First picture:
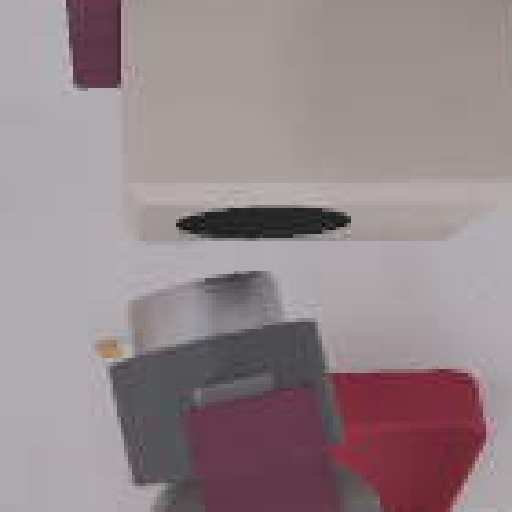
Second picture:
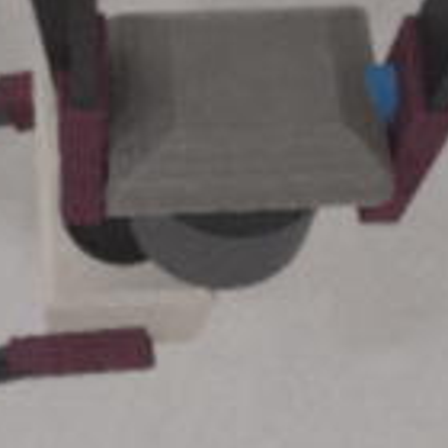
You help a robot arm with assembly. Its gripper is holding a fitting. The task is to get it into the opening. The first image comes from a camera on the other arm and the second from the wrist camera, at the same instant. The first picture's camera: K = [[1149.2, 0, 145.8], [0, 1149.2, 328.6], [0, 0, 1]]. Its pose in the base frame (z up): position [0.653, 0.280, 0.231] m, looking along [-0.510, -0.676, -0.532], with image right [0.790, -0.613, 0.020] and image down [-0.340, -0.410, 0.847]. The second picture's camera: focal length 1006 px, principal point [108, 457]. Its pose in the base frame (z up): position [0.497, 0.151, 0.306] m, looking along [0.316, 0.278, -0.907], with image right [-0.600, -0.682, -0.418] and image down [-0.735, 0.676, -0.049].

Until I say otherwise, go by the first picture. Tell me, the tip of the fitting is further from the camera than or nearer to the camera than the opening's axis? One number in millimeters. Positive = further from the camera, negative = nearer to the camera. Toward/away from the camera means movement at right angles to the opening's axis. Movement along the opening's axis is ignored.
15
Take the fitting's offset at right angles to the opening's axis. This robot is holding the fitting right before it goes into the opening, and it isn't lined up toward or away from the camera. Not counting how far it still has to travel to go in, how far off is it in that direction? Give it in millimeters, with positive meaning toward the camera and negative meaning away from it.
-15 mm
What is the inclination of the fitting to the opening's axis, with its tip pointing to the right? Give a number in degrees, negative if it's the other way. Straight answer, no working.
-12
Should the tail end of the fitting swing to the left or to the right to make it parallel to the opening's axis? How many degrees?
Left, 12°
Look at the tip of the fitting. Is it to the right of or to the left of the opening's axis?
Left
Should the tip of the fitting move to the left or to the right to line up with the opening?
Right
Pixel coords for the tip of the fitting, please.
[199, 289]
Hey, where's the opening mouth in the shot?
[263, 223]
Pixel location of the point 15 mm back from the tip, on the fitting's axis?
[221, 387]
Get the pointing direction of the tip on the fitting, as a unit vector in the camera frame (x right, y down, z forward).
[-0.22, -0.97, 0.09]
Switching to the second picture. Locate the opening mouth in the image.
[122, 202]
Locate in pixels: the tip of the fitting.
[213, 230]
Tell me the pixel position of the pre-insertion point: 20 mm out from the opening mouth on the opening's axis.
[129, 163]
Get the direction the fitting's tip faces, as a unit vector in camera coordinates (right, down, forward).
[-0.02, 0.28, 0.96]
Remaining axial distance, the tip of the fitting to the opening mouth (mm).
7 mm
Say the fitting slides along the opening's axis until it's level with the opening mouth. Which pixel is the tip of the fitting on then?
[207, 241]
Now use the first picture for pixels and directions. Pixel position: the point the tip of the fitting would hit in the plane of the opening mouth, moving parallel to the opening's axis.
[198, 243]
